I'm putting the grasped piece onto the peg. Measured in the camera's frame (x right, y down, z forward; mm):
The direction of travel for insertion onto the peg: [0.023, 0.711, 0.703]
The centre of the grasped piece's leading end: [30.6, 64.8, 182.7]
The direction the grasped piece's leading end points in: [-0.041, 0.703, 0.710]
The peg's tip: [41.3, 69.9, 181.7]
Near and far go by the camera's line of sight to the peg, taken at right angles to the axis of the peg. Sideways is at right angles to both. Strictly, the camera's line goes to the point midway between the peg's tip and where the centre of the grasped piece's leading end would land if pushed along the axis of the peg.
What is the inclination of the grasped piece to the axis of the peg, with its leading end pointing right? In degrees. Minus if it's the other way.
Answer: -4

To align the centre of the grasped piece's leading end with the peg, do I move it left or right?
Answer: right

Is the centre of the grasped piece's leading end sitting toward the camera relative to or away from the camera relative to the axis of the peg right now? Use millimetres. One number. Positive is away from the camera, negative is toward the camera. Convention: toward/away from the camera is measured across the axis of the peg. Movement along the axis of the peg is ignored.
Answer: 0.2
